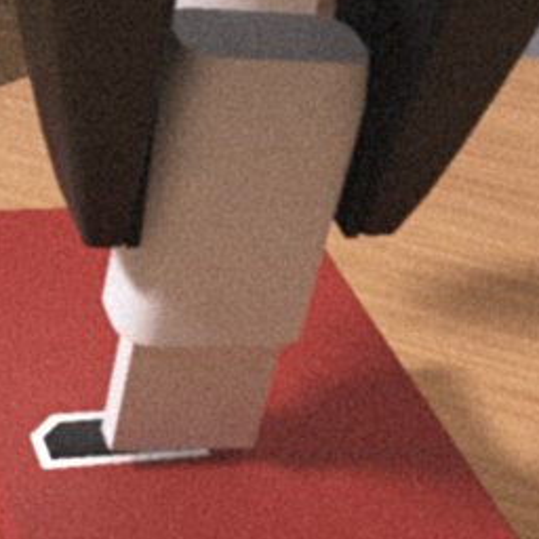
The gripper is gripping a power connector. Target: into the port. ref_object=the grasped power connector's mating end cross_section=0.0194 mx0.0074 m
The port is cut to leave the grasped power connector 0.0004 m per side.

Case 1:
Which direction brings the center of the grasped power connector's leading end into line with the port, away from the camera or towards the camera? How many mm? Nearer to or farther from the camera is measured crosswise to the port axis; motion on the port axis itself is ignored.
0.9 mm away
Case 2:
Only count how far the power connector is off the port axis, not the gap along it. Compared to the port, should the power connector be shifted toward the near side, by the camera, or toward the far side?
Toward the far side, 0.9 mm.
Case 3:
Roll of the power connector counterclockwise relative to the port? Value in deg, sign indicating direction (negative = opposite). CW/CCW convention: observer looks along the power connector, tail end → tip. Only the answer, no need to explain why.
-1.7
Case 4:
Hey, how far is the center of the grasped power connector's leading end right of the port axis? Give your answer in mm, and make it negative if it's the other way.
+7.3
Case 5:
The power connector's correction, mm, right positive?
-7.3 mm
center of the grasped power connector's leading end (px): (174, 432)
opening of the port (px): (117, 436)
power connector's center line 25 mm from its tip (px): (213, 269)
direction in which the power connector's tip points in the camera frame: [-0.18, 0.77, 0.61]
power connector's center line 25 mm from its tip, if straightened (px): (204, 268)
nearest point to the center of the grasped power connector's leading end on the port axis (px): (119, 418)
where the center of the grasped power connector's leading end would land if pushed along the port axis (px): (171, 450)
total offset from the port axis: 7.4 mm
